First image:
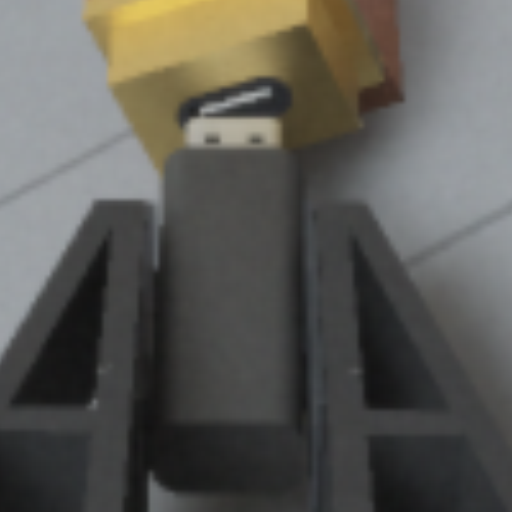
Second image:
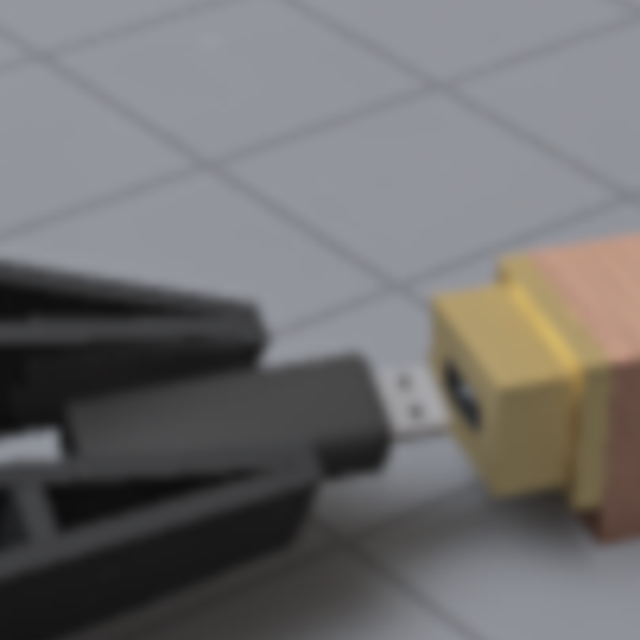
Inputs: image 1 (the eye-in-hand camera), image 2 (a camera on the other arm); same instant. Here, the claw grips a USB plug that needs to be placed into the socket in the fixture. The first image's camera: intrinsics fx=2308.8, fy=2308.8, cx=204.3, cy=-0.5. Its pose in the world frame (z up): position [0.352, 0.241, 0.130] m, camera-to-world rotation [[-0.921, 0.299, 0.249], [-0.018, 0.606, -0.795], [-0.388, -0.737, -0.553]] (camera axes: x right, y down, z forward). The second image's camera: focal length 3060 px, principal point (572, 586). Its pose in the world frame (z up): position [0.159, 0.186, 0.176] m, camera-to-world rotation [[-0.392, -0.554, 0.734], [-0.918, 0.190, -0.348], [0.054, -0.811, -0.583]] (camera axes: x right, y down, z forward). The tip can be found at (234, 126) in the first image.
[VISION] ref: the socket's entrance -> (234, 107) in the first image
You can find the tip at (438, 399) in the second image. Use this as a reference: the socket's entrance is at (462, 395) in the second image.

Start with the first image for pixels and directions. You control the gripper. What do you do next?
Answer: Twist the USB plug 23 deg counterclockwise, as seen from its tail end. Then guide it straight in.
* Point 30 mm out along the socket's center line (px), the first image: (231, 354)
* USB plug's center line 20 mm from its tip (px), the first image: (230, 287)
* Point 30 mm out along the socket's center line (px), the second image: (178, 446)
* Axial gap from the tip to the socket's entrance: 2.6 mm
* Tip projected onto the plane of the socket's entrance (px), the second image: (462, 395)
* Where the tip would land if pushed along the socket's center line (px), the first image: (234, 107)
